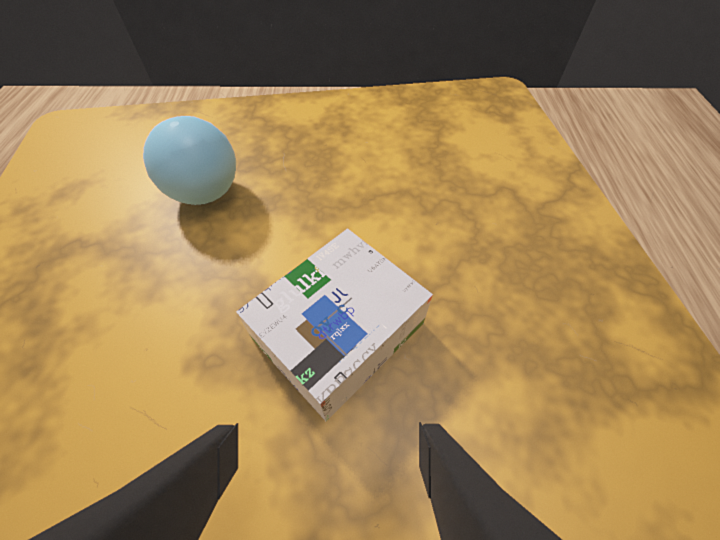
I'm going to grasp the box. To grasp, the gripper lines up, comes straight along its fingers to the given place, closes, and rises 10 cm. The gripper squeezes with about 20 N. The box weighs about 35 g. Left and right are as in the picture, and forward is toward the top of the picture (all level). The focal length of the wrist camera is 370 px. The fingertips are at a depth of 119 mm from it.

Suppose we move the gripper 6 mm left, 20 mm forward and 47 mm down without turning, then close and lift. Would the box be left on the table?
Yes.

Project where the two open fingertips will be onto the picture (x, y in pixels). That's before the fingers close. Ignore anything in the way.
(260, 416) and (387, 415)

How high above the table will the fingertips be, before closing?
10 mm

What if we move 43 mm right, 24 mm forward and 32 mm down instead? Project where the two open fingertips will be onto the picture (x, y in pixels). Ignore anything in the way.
(368, 396) and (503, 396)

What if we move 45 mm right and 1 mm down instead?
(378, 445) and (557, 445)
